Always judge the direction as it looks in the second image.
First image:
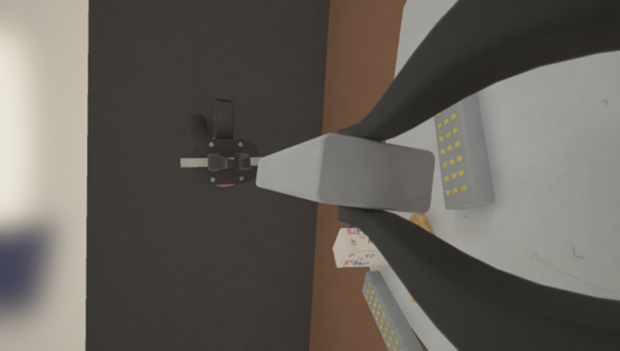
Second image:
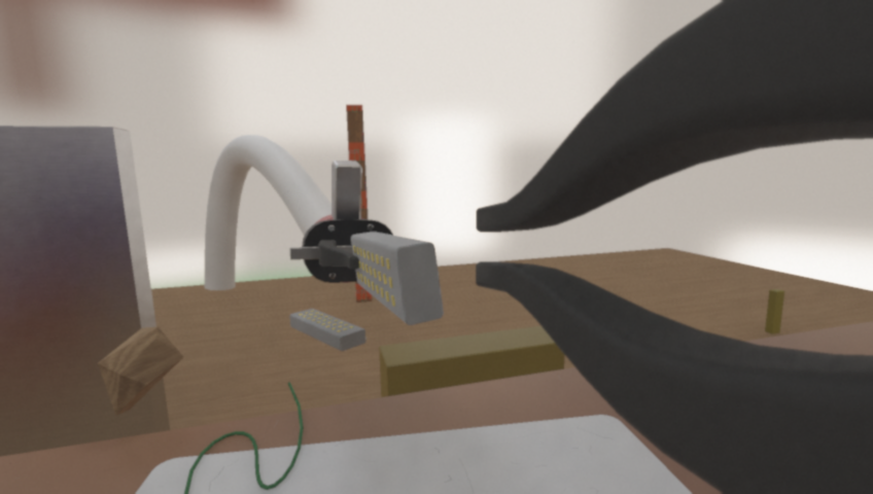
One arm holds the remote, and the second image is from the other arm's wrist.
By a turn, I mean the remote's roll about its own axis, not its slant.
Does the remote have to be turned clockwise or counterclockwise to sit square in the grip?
Clockwise
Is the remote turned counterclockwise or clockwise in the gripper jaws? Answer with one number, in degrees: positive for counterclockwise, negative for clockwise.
7
